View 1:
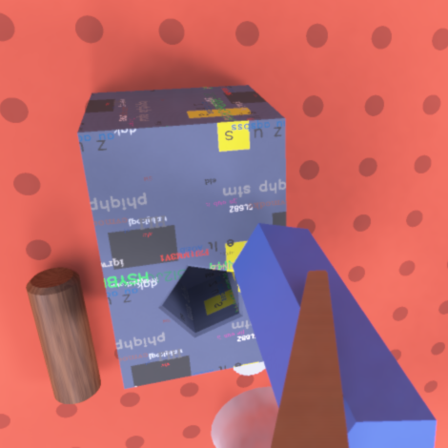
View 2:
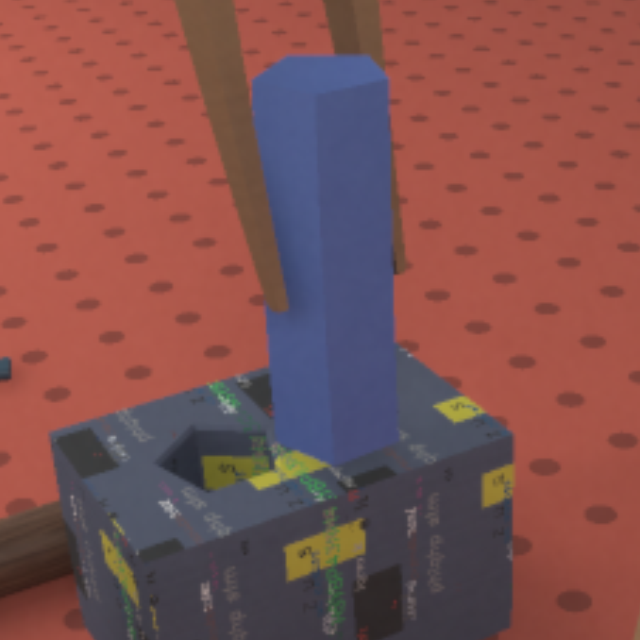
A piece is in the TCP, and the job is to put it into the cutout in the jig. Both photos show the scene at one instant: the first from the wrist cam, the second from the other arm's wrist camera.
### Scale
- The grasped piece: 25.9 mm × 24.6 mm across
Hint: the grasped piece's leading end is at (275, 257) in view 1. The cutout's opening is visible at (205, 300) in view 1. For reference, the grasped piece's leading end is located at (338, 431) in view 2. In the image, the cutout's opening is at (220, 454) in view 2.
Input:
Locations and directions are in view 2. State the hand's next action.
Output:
Roll the piece 3° clockwise, as seen from its rear end. Move the piece 26.0 mm left and 11.9 mm away from the camera. Then guide it straight in.
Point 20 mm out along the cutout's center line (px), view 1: (213, 336)
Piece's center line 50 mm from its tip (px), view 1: (327, 363)
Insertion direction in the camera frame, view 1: [-0.29, -0.40, 0.87]
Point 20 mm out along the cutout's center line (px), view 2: (213, 374)
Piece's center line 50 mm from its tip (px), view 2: (326, 211)
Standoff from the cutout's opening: 11.0 mm
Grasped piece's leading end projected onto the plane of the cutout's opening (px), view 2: (341, 474)
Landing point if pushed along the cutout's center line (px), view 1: (267, 242)
